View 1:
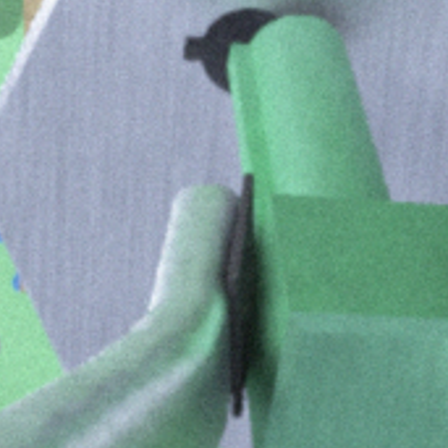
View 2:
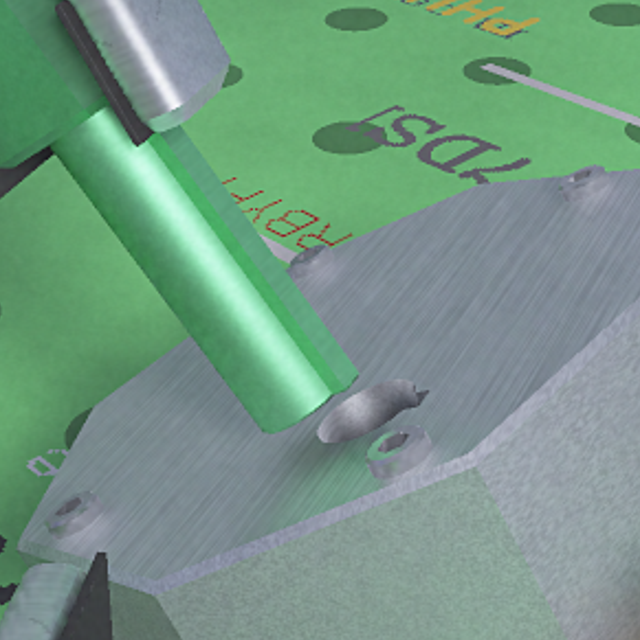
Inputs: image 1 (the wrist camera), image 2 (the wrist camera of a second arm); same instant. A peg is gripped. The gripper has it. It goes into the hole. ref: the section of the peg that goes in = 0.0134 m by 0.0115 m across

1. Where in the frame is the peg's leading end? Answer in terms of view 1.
(296, 59)
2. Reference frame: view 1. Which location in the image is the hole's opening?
(250, 53)
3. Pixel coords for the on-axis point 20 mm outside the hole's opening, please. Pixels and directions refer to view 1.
(235, 146)
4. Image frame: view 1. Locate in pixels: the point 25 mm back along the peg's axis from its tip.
(325, 184)
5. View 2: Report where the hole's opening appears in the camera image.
(366, 410)
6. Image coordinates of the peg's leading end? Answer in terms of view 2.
(307, 401)
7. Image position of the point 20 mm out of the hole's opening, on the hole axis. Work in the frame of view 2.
(281, 253)
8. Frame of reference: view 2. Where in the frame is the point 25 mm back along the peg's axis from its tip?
(170, 216)
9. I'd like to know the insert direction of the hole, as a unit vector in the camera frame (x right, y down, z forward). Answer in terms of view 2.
[0.43, 0.86, 0.28]
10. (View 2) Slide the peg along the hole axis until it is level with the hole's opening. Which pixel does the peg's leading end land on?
(321, 427)
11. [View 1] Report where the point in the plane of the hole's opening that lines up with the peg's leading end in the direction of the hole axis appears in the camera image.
(297, 45)
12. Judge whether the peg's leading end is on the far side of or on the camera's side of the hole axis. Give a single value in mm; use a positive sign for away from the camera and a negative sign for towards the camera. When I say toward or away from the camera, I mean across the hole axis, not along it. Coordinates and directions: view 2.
+2.2
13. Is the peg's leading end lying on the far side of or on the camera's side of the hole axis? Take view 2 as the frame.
far side
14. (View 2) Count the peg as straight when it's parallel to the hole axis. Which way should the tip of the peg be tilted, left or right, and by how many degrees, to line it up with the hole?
Left, 7.0 degrees
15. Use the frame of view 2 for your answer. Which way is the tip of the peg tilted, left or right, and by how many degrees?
Right, 7.0 degrees
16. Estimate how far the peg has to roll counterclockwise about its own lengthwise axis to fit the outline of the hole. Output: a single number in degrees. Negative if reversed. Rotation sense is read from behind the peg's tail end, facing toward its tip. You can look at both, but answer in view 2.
+4.9
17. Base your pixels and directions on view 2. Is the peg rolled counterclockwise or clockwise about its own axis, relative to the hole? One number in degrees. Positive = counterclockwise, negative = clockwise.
-4.9
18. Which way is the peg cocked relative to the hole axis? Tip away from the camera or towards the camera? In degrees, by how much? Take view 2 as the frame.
5.9 degrees towards
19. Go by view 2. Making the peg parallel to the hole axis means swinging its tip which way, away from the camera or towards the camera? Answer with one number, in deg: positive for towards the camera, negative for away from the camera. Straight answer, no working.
-5.9
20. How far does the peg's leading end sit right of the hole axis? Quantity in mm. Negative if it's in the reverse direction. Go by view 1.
+5.3
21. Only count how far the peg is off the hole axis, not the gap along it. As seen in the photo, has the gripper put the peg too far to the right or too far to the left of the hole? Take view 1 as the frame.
It has put it too far to the right.
